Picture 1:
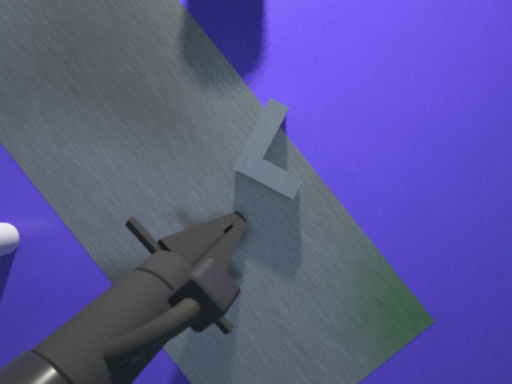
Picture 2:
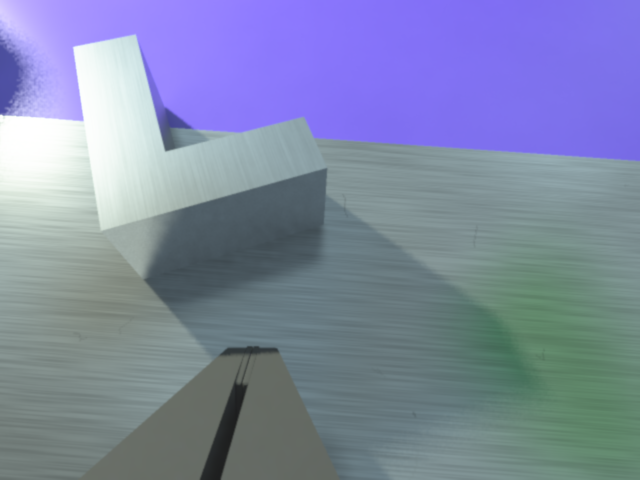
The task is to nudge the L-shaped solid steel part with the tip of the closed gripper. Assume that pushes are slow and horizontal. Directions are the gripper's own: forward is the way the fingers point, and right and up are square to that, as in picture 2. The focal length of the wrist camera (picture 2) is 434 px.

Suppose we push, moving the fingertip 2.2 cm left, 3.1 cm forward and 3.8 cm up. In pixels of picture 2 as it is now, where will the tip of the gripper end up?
[201, 228]

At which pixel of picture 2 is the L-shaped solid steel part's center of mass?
[179, 167]

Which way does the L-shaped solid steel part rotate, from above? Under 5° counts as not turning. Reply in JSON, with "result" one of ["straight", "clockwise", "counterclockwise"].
{"result": "straight"}
